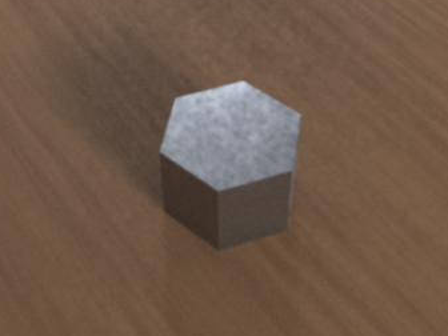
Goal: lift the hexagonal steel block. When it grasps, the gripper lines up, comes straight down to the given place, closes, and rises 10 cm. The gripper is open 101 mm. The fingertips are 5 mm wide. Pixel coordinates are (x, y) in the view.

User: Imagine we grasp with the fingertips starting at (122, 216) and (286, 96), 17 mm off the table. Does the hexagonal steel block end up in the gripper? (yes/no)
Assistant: yes
